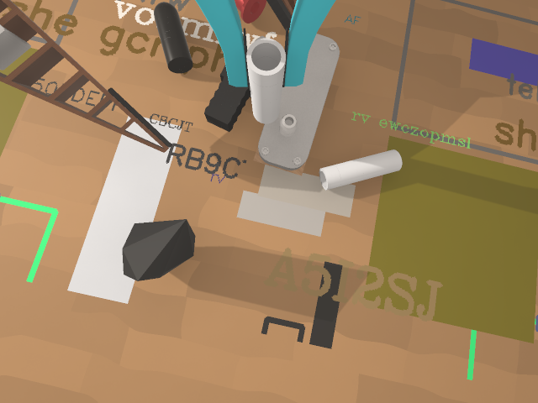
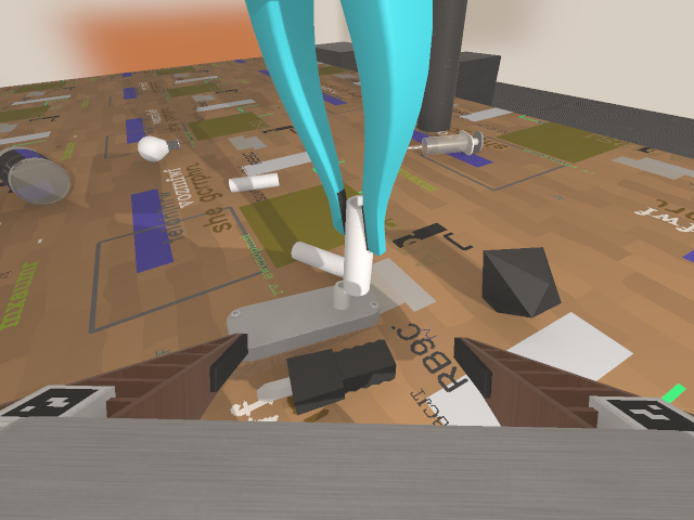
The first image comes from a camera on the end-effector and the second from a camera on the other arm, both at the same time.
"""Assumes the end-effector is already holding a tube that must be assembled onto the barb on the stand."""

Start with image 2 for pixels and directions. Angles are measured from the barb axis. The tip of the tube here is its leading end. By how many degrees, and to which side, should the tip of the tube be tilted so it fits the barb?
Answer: 2° to the left
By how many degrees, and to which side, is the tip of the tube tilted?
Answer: 2° to the right
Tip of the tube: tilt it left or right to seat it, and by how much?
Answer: Left by 2°
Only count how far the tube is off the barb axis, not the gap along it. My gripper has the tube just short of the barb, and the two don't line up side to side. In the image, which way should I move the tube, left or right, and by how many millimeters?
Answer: Left, 7.4 mm
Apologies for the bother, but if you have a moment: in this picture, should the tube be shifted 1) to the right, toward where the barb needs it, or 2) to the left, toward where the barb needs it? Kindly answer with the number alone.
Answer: 2
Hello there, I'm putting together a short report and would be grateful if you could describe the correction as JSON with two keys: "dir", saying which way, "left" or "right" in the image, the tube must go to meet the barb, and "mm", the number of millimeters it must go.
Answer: {"dir": "left", "mm": 7.4}
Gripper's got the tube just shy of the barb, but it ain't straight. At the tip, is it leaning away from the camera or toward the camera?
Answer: Away
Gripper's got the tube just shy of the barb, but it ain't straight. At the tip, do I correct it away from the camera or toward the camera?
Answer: Toward
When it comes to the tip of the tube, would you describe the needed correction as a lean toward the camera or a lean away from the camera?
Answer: Toward
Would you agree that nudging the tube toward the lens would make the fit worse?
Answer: Yes
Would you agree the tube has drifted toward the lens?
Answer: Yes
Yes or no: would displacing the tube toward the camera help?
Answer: No
